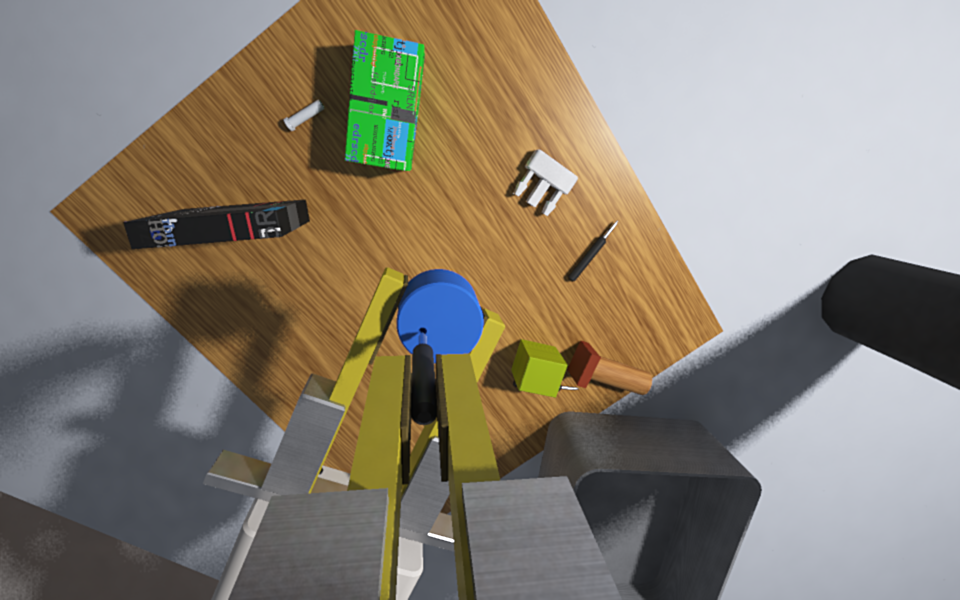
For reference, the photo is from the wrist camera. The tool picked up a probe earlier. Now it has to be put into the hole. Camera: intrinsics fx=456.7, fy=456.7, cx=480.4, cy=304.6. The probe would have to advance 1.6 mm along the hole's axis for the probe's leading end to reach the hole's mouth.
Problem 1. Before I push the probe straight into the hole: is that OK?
Yes. It's lined up and straight, so slide it straight in.
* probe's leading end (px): x=422, y=332
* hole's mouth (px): x=422, y=331
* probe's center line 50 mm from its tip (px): x=424, y=403
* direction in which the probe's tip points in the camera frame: [-0.13, -0.33, 0.94]
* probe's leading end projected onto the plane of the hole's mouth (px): x=422, y=331
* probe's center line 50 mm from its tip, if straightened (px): x=423, y=403
